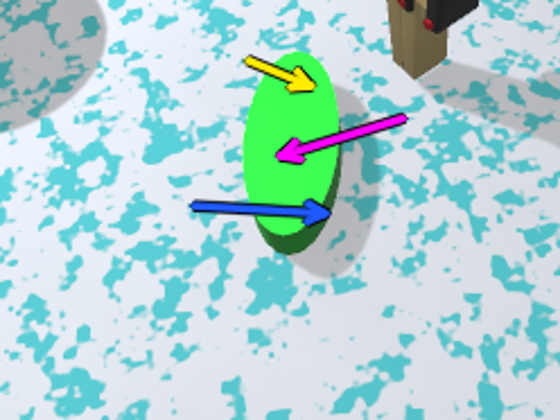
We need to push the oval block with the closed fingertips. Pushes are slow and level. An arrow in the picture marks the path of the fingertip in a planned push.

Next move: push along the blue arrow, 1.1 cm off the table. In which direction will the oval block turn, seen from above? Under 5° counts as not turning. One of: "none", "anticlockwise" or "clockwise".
anticlockwise
